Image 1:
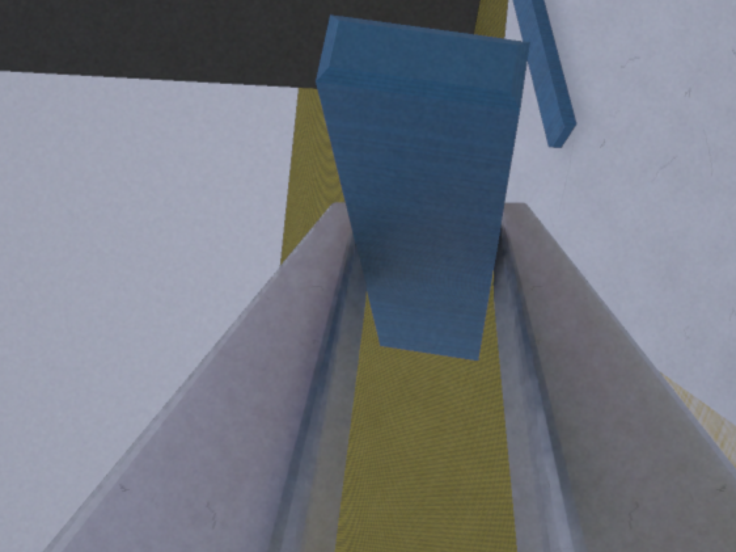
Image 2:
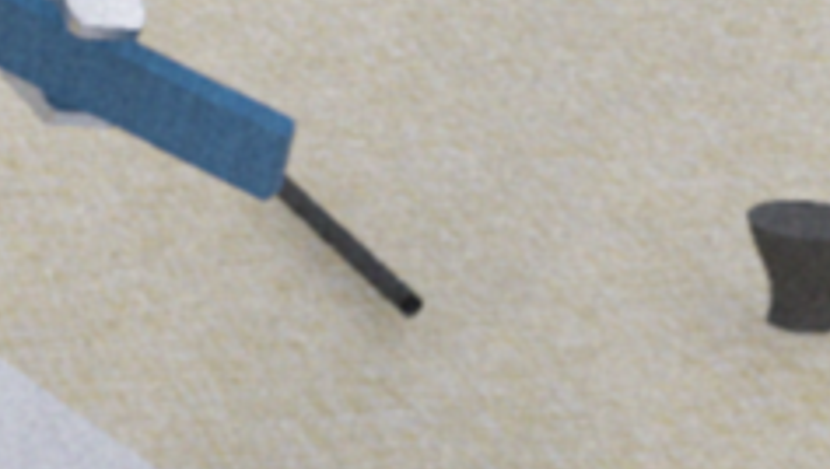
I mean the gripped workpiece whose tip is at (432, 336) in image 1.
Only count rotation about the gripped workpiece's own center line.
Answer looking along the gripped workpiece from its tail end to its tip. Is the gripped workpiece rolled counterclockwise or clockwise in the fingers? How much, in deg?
Clockwise, 8.9°
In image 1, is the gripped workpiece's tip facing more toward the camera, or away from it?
Away
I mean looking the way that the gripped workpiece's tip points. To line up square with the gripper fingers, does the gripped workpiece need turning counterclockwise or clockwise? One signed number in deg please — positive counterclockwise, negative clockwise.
+8.9
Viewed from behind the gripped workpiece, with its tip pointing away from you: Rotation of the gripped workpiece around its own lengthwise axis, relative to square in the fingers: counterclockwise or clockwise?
Clockwise
